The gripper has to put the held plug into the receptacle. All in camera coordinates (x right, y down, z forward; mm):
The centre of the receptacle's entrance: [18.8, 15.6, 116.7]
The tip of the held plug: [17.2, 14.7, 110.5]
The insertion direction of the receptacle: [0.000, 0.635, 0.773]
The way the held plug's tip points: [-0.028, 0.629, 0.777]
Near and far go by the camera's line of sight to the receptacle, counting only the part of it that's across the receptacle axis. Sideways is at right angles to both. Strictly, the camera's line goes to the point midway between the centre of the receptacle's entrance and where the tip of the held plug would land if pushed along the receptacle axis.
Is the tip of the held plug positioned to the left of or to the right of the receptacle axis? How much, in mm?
Left, 1 mm

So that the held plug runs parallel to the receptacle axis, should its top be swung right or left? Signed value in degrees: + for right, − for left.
-2

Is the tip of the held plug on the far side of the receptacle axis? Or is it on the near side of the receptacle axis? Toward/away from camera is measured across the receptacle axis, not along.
Near side
